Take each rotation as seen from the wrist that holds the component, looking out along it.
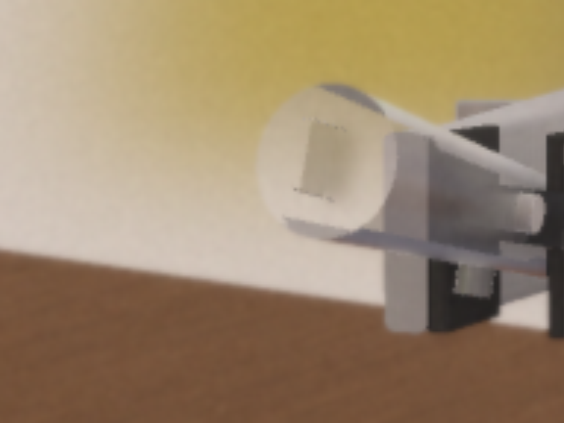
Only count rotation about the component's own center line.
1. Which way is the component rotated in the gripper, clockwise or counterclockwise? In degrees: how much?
counterclockwise, 6.4°
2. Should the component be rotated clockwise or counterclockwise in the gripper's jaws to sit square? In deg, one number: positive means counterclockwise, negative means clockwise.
-6.4
